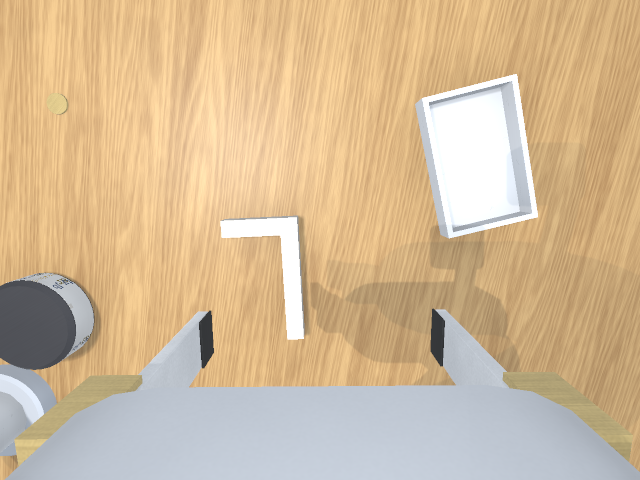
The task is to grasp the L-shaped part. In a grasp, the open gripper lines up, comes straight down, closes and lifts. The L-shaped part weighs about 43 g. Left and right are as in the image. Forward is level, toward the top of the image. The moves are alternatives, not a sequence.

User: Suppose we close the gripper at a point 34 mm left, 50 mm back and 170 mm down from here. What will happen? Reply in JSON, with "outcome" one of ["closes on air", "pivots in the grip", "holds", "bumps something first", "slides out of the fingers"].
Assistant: {"outcome": "holds"}

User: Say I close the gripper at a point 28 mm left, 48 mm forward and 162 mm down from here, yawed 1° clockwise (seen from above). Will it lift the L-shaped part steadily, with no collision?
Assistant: No.

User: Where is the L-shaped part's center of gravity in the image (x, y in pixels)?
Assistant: [280, 261]

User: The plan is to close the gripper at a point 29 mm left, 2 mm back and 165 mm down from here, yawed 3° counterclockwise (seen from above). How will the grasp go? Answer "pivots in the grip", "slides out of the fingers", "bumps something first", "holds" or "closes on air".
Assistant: holds

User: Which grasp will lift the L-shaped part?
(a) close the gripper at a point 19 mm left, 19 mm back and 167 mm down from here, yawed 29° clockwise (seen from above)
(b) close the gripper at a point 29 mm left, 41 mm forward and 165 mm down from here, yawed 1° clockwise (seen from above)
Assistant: (a)

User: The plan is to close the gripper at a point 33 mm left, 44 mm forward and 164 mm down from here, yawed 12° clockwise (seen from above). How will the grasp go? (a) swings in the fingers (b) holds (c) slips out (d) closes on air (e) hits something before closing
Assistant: c

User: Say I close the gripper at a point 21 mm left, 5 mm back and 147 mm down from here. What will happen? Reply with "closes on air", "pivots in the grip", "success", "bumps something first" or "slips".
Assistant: closes on air

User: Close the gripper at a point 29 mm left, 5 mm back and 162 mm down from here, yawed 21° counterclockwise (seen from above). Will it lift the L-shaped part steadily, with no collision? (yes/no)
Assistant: yes
